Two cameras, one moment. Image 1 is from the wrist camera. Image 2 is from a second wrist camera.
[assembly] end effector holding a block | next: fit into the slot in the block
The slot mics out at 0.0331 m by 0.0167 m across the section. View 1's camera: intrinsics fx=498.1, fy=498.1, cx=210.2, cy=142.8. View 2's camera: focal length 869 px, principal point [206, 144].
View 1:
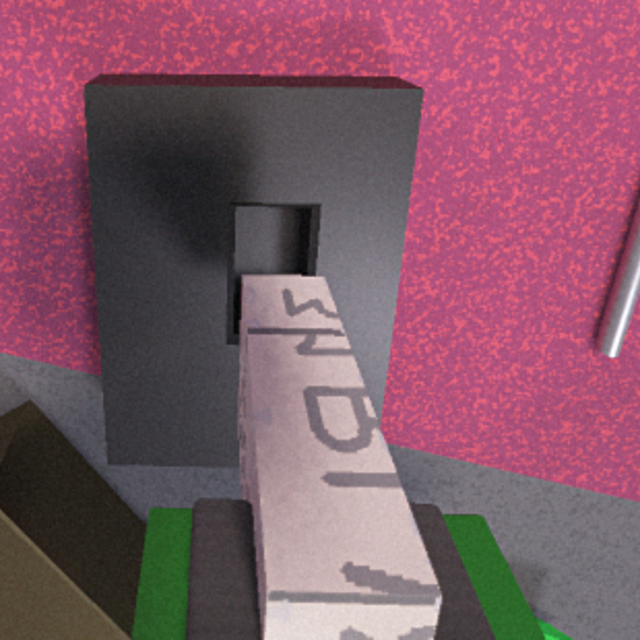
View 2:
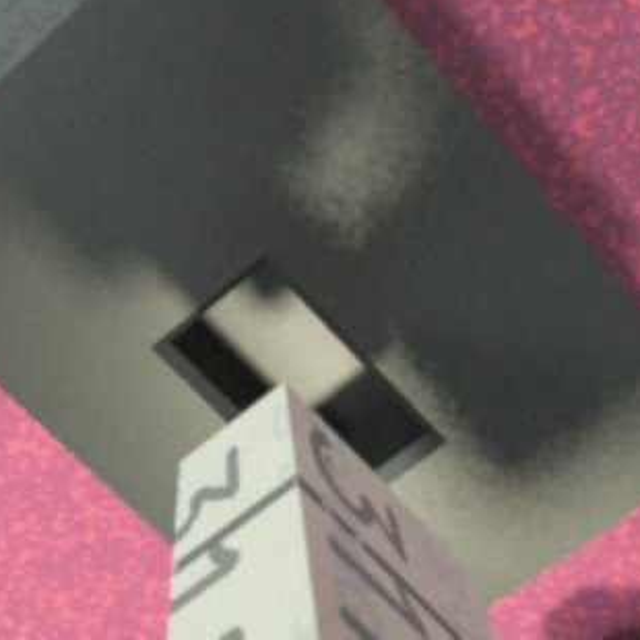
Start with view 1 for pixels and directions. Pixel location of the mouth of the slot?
[271, 277]
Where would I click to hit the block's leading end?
[278, 350]
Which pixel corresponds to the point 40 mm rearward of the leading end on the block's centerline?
[322, 615]
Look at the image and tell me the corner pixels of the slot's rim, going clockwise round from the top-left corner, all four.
[236, 209], [313, 210], [303, 340], [232, 339]
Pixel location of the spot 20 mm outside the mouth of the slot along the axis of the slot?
[282, 335]
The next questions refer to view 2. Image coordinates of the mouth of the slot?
[301, 395]
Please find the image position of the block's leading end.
[328, 518]
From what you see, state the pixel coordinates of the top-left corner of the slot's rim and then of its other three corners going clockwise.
[168, 348], [266, 269], [430, 441], [333, 511]
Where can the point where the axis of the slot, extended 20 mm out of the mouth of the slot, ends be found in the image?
[317, 498]
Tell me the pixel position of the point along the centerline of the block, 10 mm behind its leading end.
[341, 592]
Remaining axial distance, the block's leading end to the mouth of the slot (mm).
24.0 mm
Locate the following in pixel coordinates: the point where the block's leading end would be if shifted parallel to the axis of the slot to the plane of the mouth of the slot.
[307, 390]
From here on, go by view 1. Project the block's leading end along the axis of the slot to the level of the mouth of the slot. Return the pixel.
[266, 278]
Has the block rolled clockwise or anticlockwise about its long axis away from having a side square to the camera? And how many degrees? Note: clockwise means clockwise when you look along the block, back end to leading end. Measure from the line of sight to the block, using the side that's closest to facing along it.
Clockwise, 11°
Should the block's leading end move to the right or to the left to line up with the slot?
Right
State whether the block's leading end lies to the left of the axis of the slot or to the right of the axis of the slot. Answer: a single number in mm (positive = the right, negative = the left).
-1.1
